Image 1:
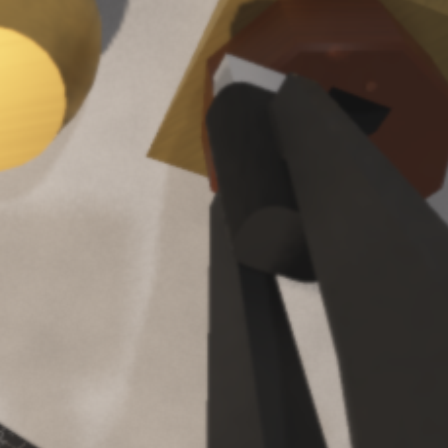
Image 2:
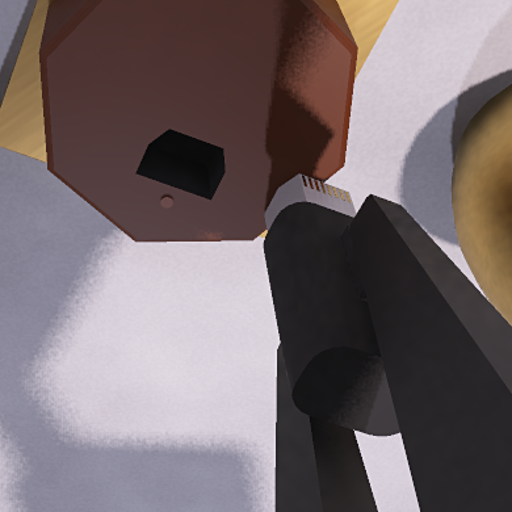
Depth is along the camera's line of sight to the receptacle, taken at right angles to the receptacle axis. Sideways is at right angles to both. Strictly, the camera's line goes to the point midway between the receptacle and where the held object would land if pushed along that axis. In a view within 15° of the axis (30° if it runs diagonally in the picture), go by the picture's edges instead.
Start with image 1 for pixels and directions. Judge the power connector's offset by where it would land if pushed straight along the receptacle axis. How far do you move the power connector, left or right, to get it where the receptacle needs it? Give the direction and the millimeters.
15.5 mm right
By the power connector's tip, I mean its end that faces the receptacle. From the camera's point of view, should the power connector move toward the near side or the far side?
Toward the far side.
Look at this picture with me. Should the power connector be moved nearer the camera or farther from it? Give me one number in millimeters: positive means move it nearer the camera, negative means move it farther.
-15.0 mm
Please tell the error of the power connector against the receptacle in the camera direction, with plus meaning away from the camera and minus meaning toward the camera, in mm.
-15.0 mm
